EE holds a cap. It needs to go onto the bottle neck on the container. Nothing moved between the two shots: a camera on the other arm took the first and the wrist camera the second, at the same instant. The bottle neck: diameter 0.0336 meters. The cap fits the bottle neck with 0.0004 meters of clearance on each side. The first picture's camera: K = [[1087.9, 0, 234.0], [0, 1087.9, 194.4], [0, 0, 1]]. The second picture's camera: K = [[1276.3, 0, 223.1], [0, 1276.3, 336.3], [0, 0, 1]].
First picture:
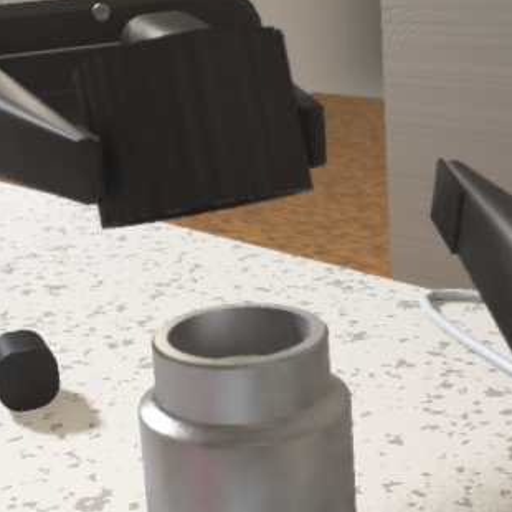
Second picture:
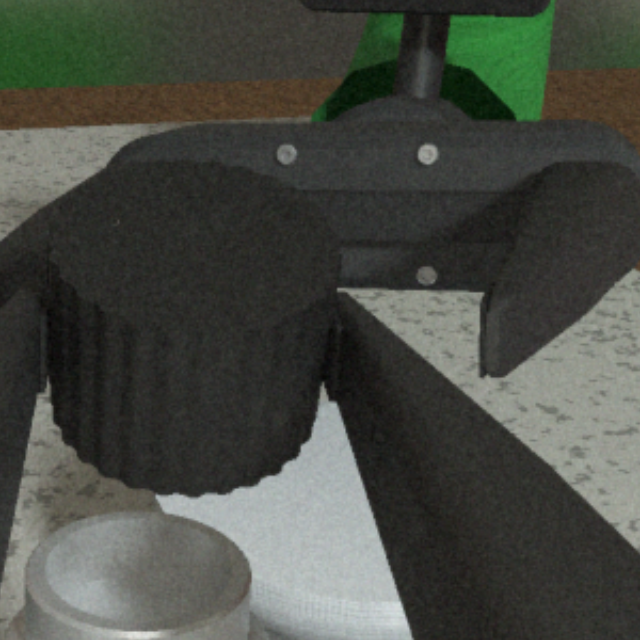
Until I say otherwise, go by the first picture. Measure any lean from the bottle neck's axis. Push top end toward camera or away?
toward
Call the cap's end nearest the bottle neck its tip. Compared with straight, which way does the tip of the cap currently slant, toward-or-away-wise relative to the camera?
Toward the camera
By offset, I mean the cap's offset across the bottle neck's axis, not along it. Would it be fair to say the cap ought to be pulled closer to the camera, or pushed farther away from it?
pushed
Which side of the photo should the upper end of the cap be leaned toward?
The right.
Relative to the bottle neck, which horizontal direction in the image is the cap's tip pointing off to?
Right
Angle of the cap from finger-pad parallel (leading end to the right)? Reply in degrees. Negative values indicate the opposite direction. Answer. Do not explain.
0
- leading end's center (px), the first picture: (207, 209)
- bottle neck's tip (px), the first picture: (239, 331)
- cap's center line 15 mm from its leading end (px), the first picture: (192, 126)
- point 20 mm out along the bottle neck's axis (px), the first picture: (232, 229)
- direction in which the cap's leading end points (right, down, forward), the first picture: [0.19, 0.98, -0.05]
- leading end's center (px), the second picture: (184, 399)
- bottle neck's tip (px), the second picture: (138, 566)
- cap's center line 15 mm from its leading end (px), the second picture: (189, 318)
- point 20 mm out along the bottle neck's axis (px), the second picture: (142, 446)
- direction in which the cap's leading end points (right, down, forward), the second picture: [-0.07, 0.76, 0.64]
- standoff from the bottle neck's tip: 25.7 mm
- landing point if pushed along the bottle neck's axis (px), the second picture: (178, 552)
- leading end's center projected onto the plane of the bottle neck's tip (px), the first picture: (218, 344)
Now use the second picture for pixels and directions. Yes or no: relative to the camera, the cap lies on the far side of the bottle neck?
Yes
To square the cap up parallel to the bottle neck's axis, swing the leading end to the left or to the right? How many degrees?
1° right
